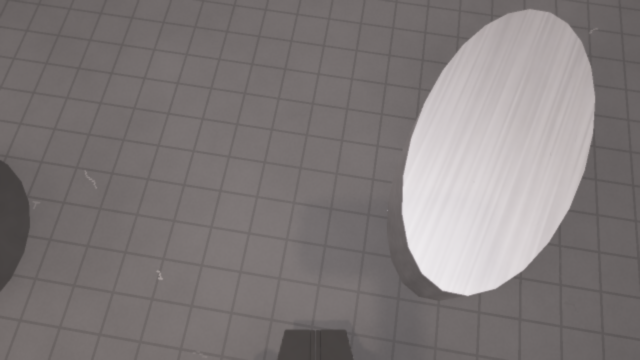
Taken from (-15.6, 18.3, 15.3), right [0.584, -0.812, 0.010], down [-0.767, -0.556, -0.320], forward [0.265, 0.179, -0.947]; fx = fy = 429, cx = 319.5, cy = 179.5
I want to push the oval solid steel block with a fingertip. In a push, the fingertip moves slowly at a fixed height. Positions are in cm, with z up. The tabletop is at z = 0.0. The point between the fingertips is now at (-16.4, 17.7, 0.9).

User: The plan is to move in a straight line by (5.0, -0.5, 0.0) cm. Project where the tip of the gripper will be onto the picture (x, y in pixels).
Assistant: (413, 236)

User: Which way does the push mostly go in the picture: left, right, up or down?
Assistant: up

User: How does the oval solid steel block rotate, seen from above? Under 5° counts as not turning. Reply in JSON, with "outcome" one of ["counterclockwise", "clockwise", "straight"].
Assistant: {"outcome": "straight"}
